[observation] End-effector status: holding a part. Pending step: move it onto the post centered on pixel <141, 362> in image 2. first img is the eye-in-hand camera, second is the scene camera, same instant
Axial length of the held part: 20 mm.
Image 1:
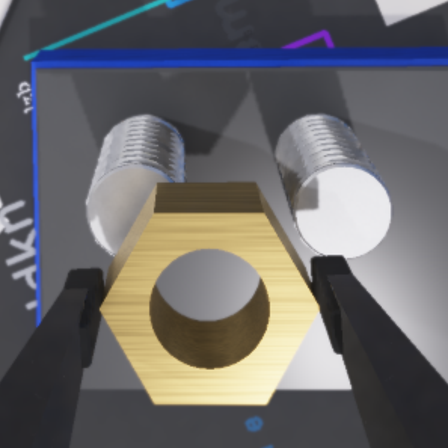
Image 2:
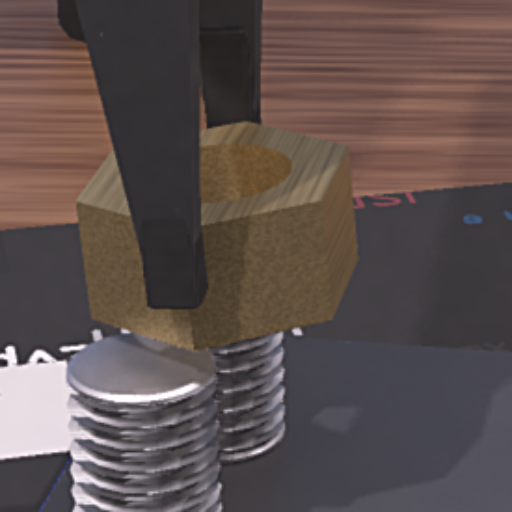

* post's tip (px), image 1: (135, 213)
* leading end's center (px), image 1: (207, 267)
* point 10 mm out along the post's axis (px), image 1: (133, 232)
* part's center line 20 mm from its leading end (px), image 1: (209, 308)
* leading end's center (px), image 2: (227, 290)
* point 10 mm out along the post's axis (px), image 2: (138, 304)
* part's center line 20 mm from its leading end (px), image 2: (215, 175)
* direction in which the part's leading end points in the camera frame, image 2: [0.04, 0.92, 0.38]
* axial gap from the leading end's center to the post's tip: 6 mm
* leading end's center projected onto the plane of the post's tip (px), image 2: (228, 321)
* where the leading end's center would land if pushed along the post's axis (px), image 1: (206, 255)
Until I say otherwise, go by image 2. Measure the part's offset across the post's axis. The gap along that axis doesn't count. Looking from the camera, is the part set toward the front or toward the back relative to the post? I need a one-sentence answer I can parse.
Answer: It is set toward the back.
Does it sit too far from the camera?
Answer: Yes.
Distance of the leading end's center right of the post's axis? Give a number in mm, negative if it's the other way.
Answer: +14
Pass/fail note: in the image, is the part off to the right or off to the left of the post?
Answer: Off to the right
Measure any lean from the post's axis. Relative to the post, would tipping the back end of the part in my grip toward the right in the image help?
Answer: Yes
